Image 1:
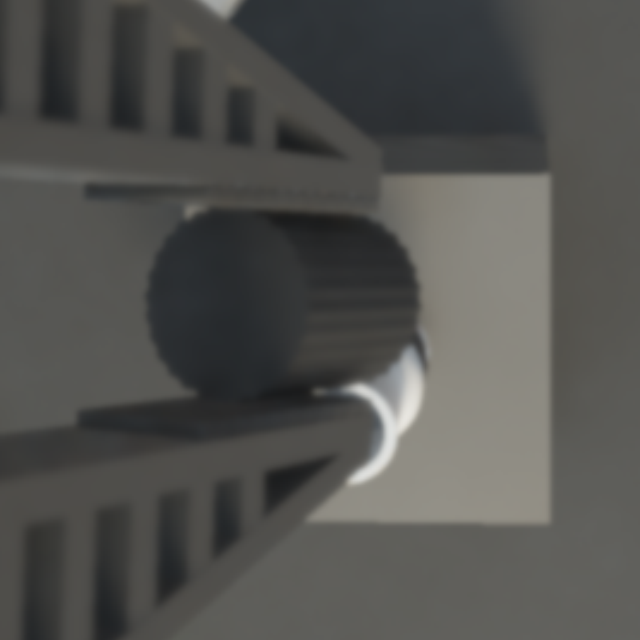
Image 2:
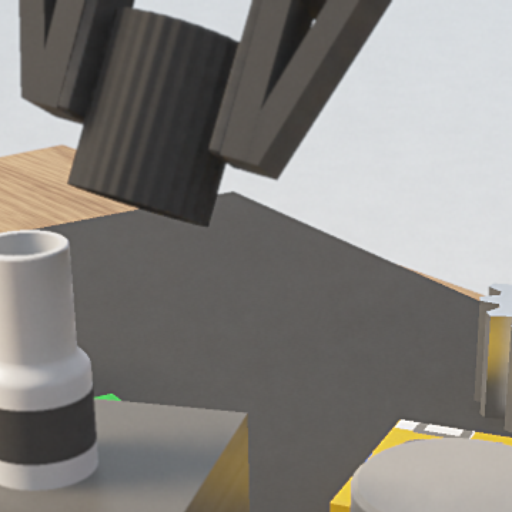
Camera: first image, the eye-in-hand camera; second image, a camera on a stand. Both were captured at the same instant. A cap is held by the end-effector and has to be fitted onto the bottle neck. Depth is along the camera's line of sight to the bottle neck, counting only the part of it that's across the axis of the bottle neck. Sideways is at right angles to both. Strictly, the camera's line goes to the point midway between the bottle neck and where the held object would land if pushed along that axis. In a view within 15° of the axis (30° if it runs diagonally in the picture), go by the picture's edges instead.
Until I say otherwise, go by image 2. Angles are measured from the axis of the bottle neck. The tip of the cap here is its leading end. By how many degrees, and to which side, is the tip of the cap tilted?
20° to the left
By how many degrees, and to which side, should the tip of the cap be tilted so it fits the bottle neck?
20° to the right
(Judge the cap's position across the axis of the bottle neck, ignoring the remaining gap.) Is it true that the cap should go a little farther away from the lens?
Yes
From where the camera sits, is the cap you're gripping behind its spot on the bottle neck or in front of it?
In front
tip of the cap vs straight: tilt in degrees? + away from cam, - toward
-18°
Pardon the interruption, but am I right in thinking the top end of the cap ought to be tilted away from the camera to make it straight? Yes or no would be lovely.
No
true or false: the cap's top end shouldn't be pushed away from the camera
true
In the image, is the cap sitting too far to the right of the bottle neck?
Yes
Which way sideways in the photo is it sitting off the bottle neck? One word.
right
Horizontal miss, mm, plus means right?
16 mm
